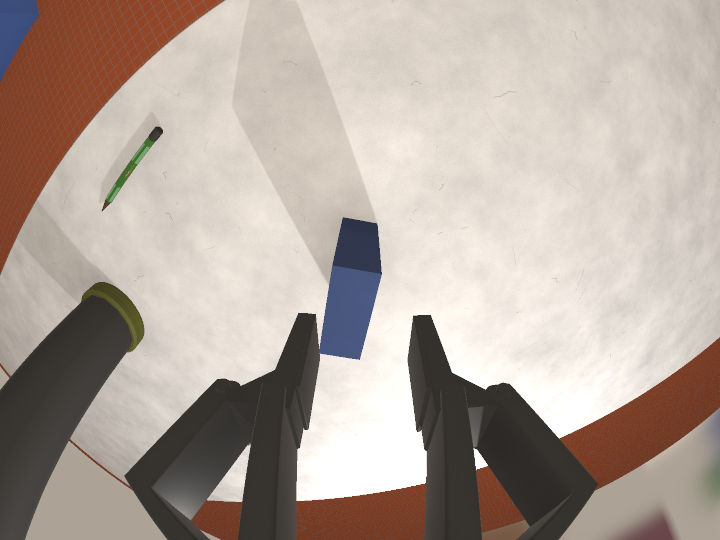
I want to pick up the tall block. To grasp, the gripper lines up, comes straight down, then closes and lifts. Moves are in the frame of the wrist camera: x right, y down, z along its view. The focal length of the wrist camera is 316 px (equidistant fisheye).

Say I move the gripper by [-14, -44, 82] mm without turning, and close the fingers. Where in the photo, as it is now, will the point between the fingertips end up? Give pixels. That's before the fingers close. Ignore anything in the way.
[341, 242]

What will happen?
A finger hits the tall block on the way in.
